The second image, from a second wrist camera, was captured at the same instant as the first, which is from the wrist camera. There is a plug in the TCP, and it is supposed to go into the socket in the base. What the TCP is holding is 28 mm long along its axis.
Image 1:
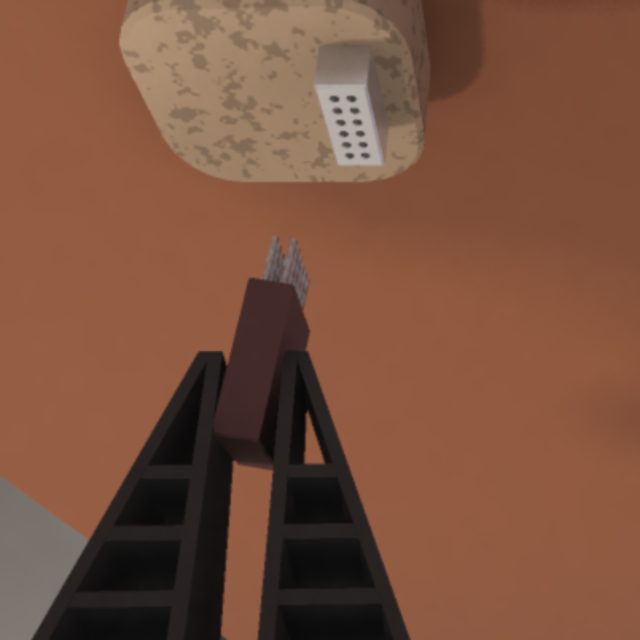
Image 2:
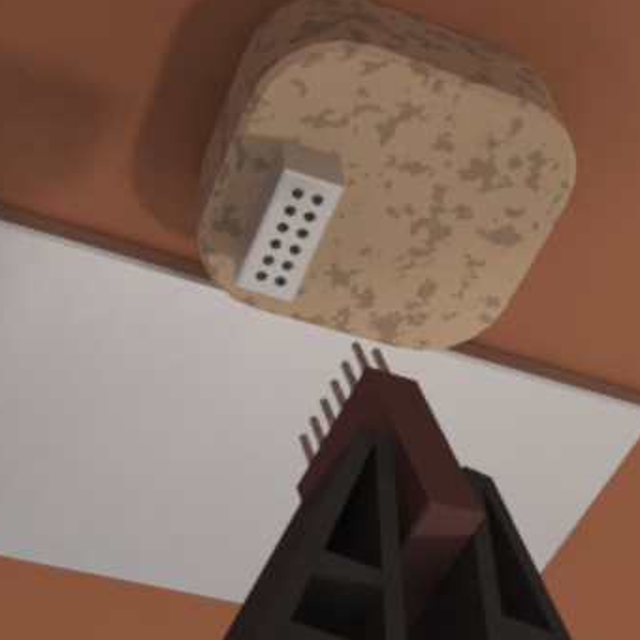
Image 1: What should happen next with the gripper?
Tilt the plug's back end 5 deg right and 9 deg toward the camera, pivoting on its tip. Turn it 6 deg counterclockwise, as seen from its back end. Move the plug 5.9 mm right and 0.7 mm away from the camera. Then push it straight in.
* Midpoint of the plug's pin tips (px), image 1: (292, 259)
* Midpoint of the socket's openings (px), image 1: (350, 129)
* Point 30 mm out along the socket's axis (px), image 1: (329, 300)
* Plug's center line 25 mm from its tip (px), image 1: (252, 429)
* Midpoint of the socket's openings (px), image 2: (288, 239)
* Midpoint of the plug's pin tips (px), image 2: (339, 395)
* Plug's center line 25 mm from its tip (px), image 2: (404, 550)
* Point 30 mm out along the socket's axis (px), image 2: (302, 398)
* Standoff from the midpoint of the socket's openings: 24.8 mm
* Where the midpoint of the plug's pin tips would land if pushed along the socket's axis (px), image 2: (323, 266)
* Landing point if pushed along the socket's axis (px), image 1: (312, 118)
